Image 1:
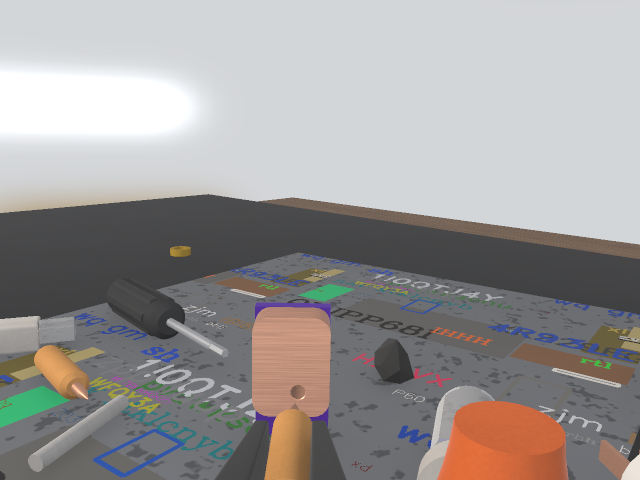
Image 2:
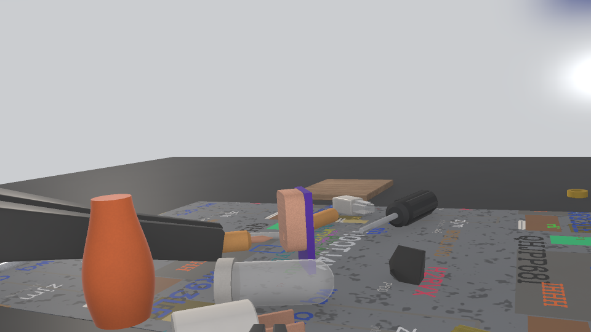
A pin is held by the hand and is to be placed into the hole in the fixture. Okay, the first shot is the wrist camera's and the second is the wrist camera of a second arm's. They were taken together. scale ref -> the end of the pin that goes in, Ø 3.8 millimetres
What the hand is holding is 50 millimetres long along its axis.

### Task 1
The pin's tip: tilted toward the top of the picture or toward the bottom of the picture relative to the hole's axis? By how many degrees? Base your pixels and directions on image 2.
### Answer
1 deg down
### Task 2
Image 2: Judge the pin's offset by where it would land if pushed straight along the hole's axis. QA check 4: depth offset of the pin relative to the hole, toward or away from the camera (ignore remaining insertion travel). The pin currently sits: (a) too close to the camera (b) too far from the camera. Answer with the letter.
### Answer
b
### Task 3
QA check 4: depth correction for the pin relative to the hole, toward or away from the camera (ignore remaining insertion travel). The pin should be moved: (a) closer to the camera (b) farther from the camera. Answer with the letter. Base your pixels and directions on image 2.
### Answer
a
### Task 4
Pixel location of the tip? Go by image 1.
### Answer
(295, 404)
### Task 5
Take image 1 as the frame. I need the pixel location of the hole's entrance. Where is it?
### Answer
(297, 392)
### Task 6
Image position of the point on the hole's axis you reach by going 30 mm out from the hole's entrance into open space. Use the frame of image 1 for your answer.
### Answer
(294, 443)
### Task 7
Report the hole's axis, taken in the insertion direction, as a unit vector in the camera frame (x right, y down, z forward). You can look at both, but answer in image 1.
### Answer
[0.00, -0.19, 0.98]
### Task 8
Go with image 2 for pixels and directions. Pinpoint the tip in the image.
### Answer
(272, 237)
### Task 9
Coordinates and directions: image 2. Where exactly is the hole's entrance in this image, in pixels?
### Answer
(283, 235)
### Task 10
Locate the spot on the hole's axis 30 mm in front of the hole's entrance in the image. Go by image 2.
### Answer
(230, 241)
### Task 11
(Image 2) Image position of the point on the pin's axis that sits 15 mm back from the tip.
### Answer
(246, 240)
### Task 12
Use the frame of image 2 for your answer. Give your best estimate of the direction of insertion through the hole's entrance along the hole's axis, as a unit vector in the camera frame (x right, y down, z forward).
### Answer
[0.97, -0.08, 0.21]
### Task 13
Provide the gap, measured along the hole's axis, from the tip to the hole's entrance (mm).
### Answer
6.3
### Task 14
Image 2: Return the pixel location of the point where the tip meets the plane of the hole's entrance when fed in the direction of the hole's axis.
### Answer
(283, 236)
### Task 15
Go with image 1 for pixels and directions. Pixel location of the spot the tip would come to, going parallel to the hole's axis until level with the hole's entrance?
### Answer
(295, 394)
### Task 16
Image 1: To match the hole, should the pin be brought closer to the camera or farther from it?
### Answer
Closer
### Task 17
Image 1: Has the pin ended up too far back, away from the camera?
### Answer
Yes
